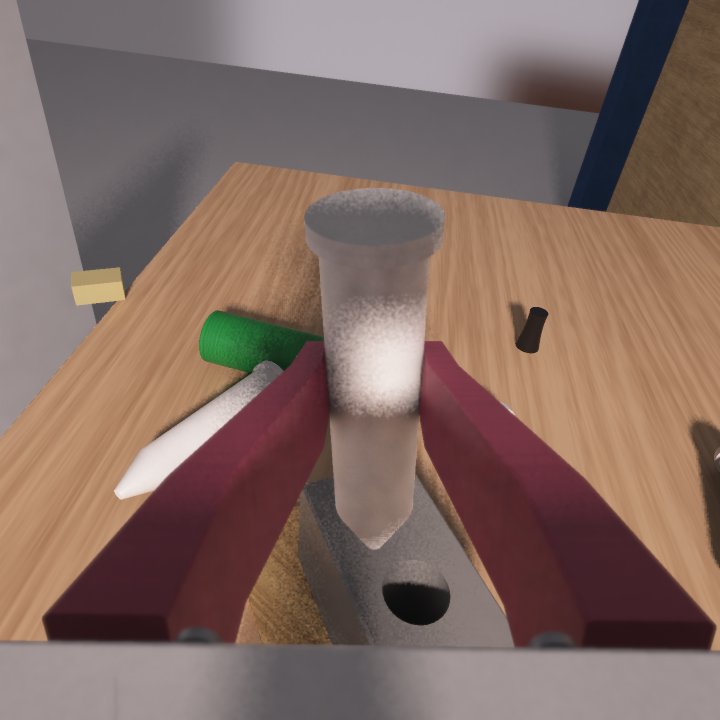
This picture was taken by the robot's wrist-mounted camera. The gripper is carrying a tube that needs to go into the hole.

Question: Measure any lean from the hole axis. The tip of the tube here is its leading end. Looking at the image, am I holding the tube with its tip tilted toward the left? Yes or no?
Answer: No
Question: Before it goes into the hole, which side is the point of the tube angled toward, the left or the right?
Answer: It's angled toward the right.
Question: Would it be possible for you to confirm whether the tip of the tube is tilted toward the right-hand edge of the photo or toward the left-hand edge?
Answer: It is tilted toward the right-hand edge.
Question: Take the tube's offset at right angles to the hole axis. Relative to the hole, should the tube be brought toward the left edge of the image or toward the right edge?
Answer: It should be brought toward the right edge.
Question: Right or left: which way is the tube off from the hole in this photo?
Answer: It's off to the left.
